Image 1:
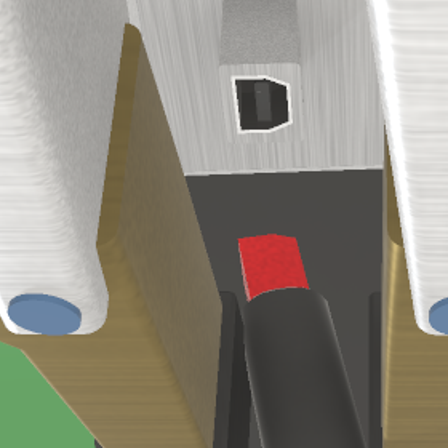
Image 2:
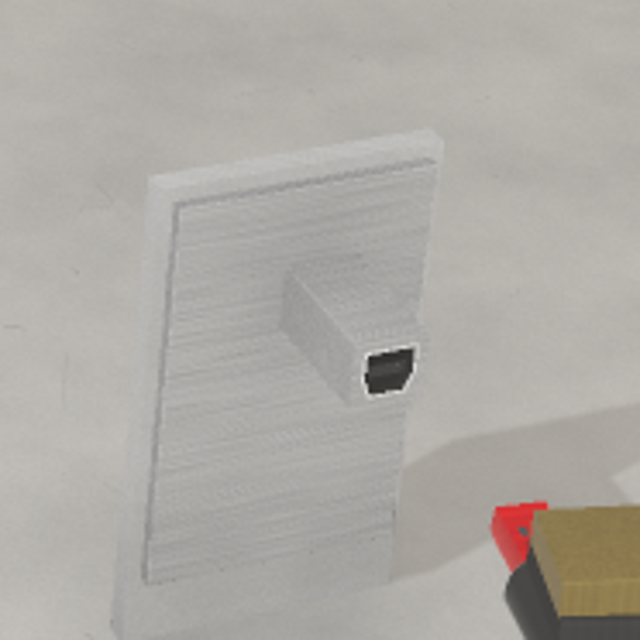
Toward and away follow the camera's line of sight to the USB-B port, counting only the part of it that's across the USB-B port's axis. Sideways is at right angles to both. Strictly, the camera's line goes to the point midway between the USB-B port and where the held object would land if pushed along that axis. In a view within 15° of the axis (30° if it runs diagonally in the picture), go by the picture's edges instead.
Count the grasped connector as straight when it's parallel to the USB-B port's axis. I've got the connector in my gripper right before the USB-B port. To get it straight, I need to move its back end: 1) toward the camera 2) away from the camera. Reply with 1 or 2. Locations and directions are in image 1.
1

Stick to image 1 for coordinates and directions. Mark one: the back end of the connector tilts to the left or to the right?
right

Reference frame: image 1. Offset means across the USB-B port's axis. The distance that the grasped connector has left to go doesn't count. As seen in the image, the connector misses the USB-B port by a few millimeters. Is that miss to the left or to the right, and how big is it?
To the right, 0.7 mm

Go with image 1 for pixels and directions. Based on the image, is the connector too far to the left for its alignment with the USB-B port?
No

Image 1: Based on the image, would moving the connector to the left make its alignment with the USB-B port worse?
No
